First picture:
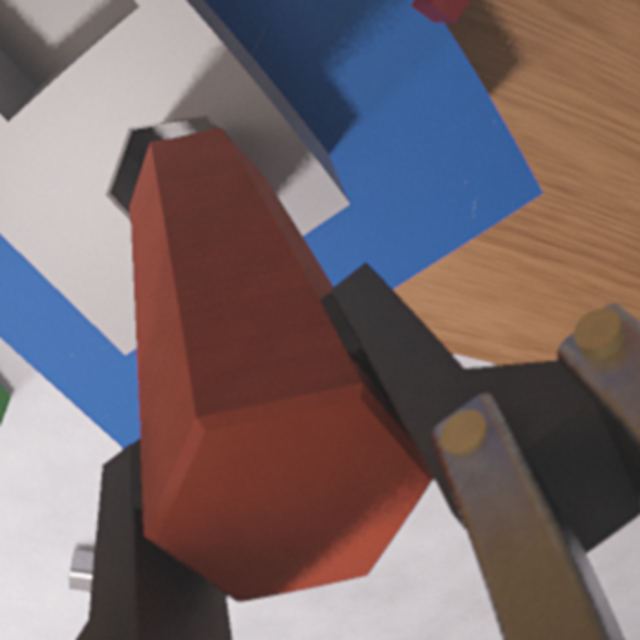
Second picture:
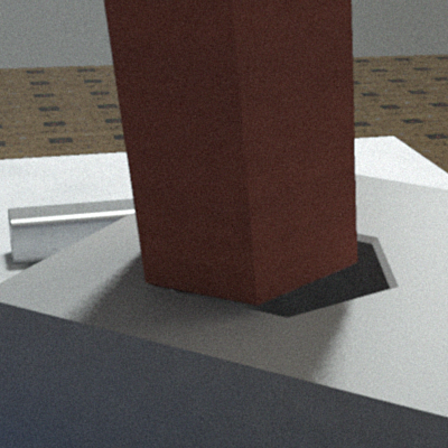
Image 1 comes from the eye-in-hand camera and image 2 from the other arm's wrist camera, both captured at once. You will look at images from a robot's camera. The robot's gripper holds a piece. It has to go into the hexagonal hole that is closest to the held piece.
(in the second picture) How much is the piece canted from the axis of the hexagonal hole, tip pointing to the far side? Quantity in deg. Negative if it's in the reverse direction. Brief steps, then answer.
If it were straight, the piece would be seen about 68° from end-on
It's seen about 61° from end-on
Its rear end leans 68 - 61 = 7° to the near side, so its tip points to the far side
=> 7
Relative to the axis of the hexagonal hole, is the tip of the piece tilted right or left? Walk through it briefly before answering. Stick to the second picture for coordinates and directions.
Tip at (248, 249)
30 mm back along its center line: (233, 72)
If it were straight, that would be at (250, 66)
The difference has a component of 16.2 px left
At about 6.68 px/mm, that's 16.2 / 6.68 = 2.4 mm
Its rear end leans asin(2.4 / 30) = 5° that way, so its tip points right
=> right
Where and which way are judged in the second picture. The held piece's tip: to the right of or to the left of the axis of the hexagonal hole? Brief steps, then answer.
Tip at (248, 249), hexagonal hole at (277, 261)
Gap along the axis ≈ 2.5 mm
Pushed straight in, it lands at (248, 263)
Its miss has a component of 29.3 px left
Scale that way ≈ 6.06 px/mm
Offset = 29.3 / 6.06 = 4.8 mm
=> left
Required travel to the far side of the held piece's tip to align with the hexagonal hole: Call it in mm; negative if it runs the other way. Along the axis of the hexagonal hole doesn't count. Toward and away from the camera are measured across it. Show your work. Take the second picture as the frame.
The second picture: tip at (248, 249), hexagonal hole at (277, 261)
The first picture: tip at (197, 190), hexagonal hole at (180, 183)
Let g be the gap along the axis, d the offset away from the second picture's camera, and s the offset to the right in the second picture
s ≈ -4.8 mm
In the second picture it looks 1.9 mm out along the axis: 0.92 g + 0.39 d + 0.01 s = 1.9
In the first picture it looks 1.3 mm out along the axis: 0.37 g + 0.89 d - 0.28 s = 1.3
Solving: g = 2.6 mm, d = -1.1 mm
=> 1.1
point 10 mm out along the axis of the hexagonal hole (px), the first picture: (178, 197)
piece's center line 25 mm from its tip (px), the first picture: (208, 222)
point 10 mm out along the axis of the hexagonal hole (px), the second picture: (279, 204)
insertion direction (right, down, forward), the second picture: [-0.04, 0.92, 0.39]
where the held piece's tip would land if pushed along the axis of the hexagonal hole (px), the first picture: (197, 187)
